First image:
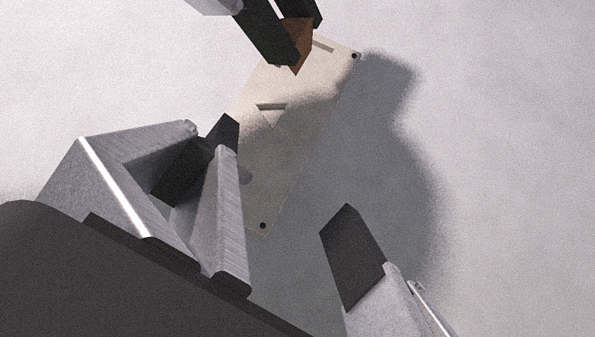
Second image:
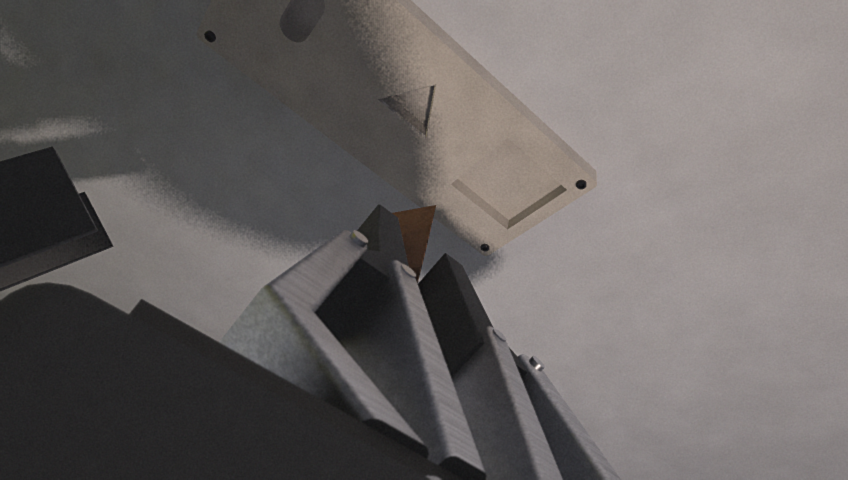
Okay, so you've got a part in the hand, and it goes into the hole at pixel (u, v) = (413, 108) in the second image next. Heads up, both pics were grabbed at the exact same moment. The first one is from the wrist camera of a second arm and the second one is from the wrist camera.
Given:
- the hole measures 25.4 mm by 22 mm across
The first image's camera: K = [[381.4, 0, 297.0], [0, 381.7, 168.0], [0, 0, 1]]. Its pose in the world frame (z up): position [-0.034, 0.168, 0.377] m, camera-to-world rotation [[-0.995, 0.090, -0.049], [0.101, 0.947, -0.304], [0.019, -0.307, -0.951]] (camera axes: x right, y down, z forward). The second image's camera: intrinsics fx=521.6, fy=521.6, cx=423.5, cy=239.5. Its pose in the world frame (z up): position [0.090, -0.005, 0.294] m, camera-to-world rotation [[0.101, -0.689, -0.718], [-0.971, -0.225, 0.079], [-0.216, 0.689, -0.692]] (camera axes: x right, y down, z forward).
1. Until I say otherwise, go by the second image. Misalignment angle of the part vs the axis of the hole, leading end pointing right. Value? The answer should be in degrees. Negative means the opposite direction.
-2

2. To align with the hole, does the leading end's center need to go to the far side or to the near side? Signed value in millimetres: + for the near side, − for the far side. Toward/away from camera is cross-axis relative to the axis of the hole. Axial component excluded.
16

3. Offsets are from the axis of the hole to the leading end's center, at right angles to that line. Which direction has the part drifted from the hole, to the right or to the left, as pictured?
It has drifted to the right.

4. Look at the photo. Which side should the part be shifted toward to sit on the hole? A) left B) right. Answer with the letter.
A
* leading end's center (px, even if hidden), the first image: [294, 59]
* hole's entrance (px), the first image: [272, 111]
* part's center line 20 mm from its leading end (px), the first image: [294, 40]
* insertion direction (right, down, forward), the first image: [-0.02, 0.31, 0.95]
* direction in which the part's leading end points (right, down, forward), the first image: [-0.01, 0.34, 0.94]
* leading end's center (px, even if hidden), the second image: [413, 221]
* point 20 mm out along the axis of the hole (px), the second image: [401, 133]
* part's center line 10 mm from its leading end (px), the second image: [408, 239]
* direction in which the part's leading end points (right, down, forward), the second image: [0.18, -0.69, 0.70]
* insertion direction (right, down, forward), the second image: [0.22, -0.69, 0.69]
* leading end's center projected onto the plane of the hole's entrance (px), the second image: [438, 150]
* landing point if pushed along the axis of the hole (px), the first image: [293, 94]

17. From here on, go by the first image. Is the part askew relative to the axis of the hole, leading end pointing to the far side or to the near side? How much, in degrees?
2 deg to the near side

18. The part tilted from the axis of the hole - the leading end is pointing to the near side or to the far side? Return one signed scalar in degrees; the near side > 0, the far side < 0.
2
